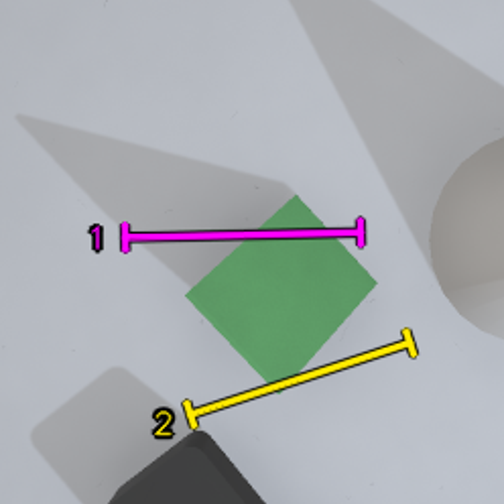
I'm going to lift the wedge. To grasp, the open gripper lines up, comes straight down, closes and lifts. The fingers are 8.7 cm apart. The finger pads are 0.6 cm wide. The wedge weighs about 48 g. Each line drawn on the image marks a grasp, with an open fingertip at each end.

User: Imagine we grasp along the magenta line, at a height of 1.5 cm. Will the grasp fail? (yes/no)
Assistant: yes
